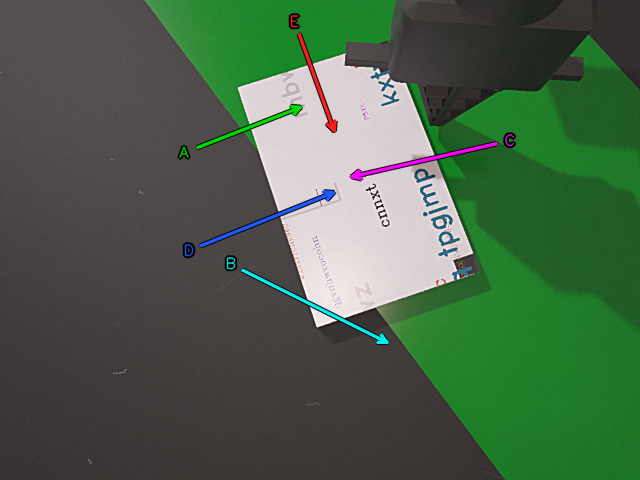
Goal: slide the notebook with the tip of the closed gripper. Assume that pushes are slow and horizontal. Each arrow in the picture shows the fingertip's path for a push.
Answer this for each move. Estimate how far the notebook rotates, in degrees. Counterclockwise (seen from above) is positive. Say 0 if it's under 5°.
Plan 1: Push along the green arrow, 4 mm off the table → -19
